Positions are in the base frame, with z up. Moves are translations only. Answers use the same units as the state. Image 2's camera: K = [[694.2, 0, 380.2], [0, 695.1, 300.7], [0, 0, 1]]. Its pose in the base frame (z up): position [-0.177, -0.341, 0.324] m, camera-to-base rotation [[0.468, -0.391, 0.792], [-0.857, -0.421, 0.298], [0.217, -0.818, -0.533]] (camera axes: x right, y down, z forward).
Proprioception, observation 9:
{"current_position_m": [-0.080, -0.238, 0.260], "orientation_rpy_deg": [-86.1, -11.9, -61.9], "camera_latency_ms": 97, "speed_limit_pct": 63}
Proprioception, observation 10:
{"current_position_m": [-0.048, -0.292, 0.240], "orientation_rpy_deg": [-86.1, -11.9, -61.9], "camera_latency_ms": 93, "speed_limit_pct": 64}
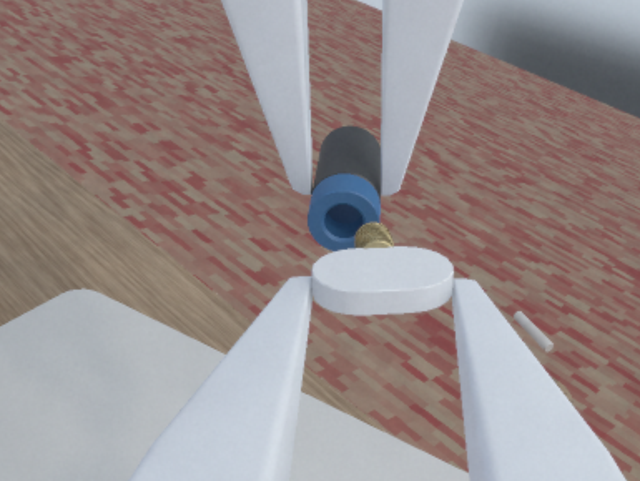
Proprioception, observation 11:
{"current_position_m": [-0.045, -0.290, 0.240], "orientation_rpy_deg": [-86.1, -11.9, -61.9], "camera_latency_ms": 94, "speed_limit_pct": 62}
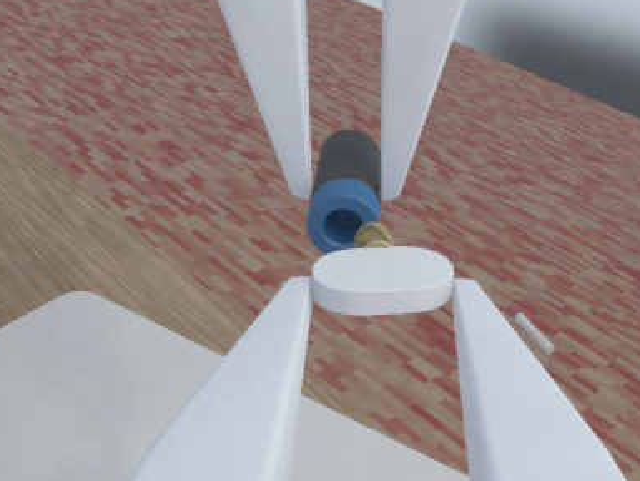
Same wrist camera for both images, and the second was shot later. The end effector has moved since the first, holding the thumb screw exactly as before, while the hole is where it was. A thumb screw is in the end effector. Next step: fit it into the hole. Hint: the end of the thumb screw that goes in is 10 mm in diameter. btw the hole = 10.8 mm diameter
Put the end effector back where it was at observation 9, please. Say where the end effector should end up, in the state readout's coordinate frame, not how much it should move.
[-0.080, -0.238, 0.260]

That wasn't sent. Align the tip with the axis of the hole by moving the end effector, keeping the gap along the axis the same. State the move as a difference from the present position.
[-0.004, 0.007, -0.003]
